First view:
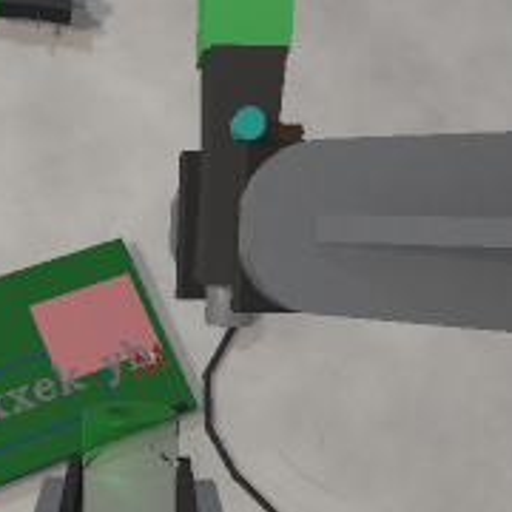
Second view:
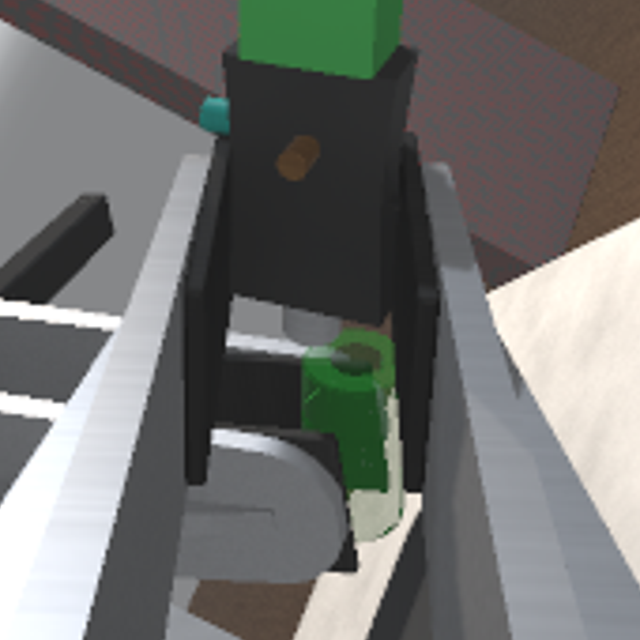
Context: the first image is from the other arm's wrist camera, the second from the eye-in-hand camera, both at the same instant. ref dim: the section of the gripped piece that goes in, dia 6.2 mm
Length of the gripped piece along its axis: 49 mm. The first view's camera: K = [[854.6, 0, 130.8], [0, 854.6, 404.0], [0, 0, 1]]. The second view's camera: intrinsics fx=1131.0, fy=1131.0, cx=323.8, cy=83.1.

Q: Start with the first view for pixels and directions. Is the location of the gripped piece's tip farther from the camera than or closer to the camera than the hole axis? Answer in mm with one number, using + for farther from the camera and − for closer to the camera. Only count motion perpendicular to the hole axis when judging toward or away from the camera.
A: -0.8
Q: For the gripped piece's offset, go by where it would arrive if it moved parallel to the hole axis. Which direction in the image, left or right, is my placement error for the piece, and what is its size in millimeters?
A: Right, 12.6 mm
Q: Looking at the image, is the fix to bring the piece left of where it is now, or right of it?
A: The fix is to bring it left.
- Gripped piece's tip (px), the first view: (228, 324)
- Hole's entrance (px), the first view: (130, 411)
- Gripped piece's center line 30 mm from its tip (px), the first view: (239, 79)
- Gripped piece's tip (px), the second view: (311, 330)
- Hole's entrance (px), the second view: (356, 359)
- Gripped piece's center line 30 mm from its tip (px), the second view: (321, 72)
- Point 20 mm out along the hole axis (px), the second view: (360, 213)
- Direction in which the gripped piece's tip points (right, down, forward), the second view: [-0.03, 0.92, 0.40]
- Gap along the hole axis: 12.0 mm
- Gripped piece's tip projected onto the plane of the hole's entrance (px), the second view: (311, 421)
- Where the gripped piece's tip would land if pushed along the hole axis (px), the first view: (225, 415)
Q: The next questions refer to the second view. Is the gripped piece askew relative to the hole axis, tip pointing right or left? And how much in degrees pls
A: Left, 1°
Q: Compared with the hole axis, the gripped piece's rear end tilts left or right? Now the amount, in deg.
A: Right, 1°
